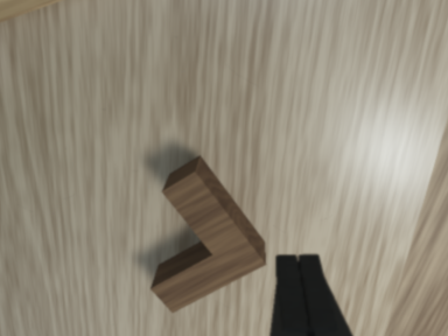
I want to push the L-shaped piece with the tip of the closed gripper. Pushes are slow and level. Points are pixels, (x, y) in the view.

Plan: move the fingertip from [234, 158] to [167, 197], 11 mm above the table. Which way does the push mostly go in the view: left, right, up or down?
left

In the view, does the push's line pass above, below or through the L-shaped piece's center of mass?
Above it

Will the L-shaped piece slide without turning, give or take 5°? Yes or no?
No
